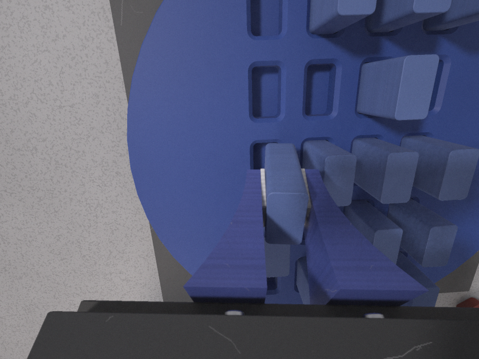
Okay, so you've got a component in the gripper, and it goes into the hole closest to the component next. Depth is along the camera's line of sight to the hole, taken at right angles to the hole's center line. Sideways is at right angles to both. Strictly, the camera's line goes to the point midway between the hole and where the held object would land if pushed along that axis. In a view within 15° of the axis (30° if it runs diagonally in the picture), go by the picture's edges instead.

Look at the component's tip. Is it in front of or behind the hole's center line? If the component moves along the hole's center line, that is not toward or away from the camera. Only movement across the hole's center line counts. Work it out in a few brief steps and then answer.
Tip at [278, 165], hole at [267, 165]
Gap along the axis ≈ 14.2 mm
Pushed straight in, it lands at [273, 158]
Its miss has a component of 3.2 px toward the viewer
Scale that way ≈ 1.75 px/mm
Offset = 3.2 / 1.75 = 1.8 mm
Answer: In front
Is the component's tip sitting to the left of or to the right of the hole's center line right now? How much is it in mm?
Right, 5.1 mm
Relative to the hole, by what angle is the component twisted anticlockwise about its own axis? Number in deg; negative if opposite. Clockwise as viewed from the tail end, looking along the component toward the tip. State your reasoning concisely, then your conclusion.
Across its tip, its midline runs from [264, 165] to [293, 166]
Matched to the hole, that would run from [264, 165] to [293, 165]
So it's rolled about 1° clockwise
Answer: -1
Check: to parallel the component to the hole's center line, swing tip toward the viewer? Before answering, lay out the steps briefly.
Tip at [278, 165]
30 mm back along its center line: [283, 204]
If it were straight, that would be at [294, 188]
The difference has a component of 8.9 px away from the viewer
At about 2.37 px/mm, that's 8.9 / 2.37 = 3.8 mm
Its tail end leans asin(3.8 / 30) = 7° that way, so its tip points toward the viewer
Answer: No
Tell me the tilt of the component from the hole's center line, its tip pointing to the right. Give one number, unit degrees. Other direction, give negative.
12
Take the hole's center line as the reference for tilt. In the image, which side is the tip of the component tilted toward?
Right
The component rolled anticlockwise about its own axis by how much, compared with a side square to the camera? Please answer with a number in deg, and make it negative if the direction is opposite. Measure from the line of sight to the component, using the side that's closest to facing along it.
-10
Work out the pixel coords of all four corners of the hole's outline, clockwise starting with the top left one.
[253, 143], [280, 142], [279, 186], [254, 187]
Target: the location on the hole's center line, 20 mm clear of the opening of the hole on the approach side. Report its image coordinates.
[273, 178]
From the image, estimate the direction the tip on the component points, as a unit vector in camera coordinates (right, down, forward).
[0.07, -0.54, 0.84]
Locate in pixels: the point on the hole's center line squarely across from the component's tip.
[271, 174]
